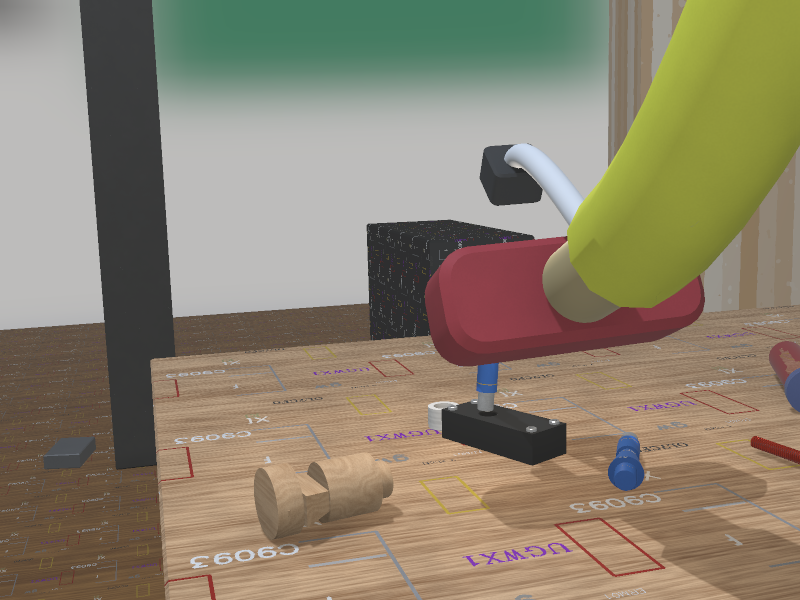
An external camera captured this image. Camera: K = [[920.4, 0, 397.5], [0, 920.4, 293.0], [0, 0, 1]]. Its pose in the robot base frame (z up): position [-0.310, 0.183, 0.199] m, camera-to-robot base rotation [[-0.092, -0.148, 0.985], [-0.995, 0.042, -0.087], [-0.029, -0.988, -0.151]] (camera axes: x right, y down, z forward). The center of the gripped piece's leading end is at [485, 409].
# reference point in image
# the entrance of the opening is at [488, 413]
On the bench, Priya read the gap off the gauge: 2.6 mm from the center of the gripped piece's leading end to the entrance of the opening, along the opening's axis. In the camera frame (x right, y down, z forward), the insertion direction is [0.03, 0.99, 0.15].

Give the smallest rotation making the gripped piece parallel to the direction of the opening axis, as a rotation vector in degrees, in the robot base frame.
[-5, -1, 0]

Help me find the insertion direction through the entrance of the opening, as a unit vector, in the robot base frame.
[0.00, 0.00, -1.00]

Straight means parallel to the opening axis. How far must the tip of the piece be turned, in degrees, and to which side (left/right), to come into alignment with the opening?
4 degrees, right

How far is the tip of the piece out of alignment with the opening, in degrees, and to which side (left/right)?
4 degrees, left

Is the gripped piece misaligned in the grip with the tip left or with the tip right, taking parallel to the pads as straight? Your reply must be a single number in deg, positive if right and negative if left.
-8

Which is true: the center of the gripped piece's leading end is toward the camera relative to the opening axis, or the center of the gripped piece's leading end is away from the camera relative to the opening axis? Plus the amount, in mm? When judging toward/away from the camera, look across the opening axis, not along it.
Hard to tell from this view: probably between 3.0 mm toward and 7.0 mm away. I'd look again from closer, or from another side.

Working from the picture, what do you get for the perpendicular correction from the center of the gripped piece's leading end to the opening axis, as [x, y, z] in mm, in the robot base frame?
[-1.9, -1.5, 0.0]

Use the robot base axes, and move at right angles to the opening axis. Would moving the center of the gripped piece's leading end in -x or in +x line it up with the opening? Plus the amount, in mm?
-x, 1.9 mm
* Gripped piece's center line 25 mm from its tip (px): [487, 373]
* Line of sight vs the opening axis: 74°
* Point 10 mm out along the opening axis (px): [487, 399]
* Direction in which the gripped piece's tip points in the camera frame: [-0.05, 0.99, 0.13]
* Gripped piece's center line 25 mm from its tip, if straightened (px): [484, 373]
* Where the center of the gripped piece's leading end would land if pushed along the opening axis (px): [485, 412]
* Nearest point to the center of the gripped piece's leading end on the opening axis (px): [488, 410]
